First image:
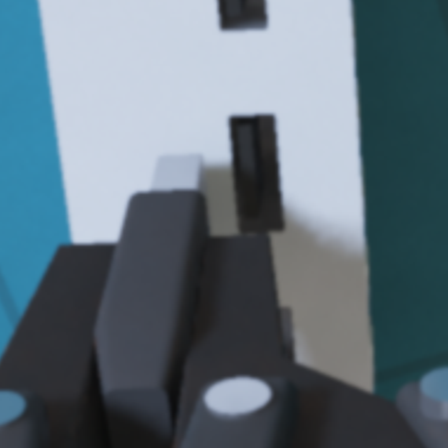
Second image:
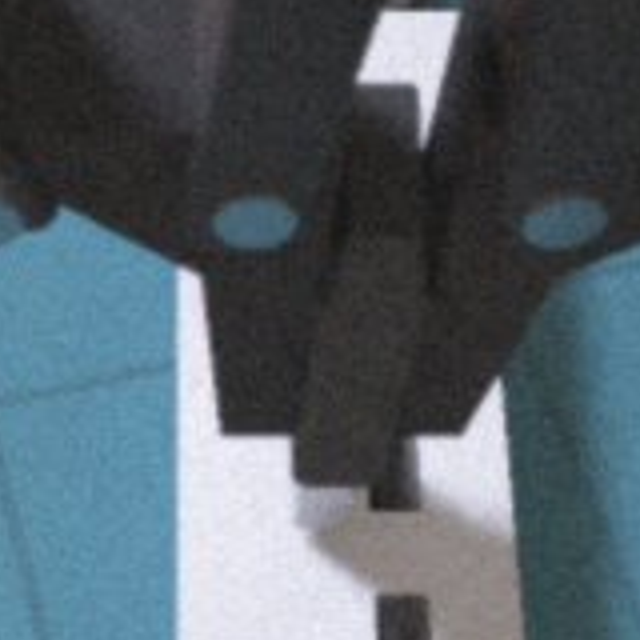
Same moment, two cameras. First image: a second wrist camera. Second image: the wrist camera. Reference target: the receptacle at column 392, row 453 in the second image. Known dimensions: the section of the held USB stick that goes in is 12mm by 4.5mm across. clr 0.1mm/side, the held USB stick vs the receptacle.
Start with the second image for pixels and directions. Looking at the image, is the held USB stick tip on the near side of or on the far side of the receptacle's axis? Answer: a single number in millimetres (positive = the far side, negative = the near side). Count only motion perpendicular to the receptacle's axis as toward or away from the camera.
-4.0
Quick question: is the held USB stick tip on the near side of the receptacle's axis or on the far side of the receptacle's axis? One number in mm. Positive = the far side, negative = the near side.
-4.0
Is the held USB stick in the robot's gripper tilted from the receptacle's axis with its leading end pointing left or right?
Left
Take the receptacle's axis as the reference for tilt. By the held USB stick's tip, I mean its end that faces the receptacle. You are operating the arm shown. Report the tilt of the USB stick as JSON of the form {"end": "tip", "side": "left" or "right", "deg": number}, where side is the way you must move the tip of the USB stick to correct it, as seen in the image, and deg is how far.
{"end": "tip", "side": "right", "deg": 2}
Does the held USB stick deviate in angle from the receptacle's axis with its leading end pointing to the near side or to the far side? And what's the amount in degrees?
Far side, 7 degrees
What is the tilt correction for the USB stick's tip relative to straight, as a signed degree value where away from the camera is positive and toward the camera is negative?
-7°
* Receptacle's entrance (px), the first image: (256, 174)
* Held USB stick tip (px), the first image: (186, 209)
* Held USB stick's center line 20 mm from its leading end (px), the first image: (168, 309)
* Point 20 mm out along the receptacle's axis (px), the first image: (244, 242)
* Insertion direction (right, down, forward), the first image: [-0.05, -0.41, 0.91]
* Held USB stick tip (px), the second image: (317, 465)
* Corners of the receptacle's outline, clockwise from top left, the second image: (362, 395), (415, 395), (423, 512), (368, 512)
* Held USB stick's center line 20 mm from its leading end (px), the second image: (343, 344)
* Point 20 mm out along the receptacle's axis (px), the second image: (429, 303)
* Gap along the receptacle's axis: 2.0 mm
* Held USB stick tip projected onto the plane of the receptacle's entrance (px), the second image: (315, 478)
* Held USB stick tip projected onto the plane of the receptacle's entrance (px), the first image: (188, 203)
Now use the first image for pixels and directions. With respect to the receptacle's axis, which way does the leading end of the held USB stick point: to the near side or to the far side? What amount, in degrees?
Near side, 7 degrees
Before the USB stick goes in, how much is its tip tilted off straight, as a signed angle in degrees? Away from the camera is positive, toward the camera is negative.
-7°
